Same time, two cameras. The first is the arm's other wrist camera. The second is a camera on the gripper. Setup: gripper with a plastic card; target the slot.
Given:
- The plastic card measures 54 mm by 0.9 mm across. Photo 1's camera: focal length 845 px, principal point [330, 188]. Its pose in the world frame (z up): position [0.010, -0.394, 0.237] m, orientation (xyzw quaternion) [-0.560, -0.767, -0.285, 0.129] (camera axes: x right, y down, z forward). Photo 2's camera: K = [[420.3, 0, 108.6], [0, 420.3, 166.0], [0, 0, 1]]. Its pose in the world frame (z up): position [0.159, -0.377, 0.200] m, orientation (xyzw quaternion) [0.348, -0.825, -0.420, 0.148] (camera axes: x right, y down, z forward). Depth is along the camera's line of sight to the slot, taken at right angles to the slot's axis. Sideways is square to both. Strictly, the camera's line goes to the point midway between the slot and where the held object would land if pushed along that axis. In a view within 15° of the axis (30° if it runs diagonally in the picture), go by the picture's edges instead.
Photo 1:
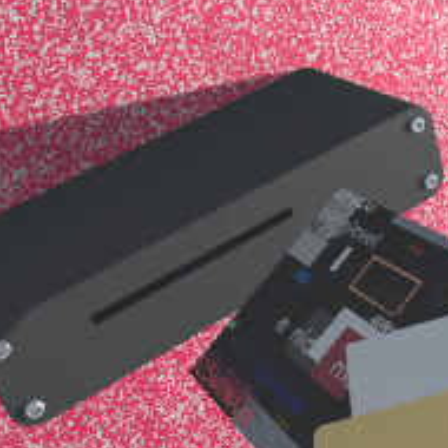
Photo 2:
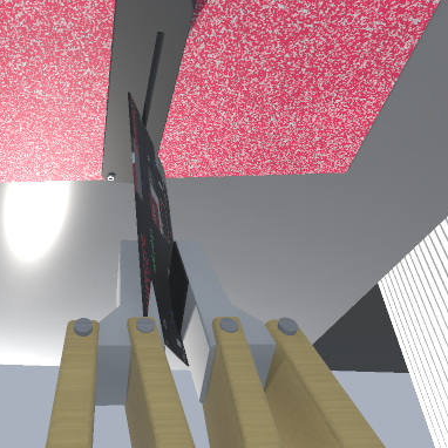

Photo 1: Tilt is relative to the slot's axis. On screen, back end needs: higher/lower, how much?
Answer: Lower, 1.5°
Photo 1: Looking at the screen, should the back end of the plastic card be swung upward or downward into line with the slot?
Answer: downward
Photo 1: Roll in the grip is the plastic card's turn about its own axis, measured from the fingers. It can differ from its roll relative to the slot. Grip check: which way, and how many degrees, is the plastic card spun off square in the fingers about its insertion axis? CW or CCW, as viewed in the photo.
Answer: CCW 23.8°
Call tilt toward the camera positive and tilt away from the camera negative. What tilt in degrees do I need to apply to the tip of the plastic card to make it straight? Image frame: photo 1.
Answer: +3.8°
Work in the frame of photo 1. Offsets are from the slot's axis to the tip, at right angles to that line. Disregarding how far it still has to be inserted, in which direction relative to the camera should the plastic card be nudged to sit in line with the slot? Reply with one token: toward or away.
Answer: toward
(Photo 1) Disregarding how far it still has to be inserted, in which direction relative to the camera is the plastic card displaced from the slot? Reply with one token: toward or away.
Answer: away
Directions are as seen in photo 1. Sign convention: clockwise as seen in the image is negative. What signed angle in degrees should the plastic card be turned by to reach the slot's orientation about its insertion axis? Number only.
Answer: -23.8
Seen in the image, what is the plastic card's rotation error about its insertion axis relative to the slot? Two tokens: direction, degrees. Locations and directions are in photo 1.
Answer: anticlockwise 23.8
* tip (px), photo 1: [267, 278]
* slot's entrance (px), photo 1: [197, 263]
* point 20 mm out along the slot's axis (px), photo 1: [231, 295]
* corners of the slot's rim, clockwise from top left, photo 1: [89, 316], [291, 206], [294, 215], [94, 326]
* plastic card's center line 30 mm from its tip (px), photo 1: [332, 326]
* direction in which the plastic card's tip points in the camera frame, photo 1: [-0.50, -0.23, 0.84]
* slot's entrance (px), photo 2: [150, 86]
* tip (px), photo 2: [148, 135]
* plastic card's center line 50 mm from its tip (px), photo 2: [159, 241]
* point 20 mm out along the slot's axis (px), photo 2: [151, 119]
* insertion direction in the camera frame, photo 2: [0.05, -0.80, 0.60]
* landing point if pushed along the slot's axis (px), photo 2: [147, 101]
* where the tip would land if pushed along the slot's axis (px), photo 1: [228, 246]
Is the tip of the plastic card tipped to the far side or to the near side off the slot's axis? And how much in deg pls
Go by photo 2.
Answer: near side, 0.5°
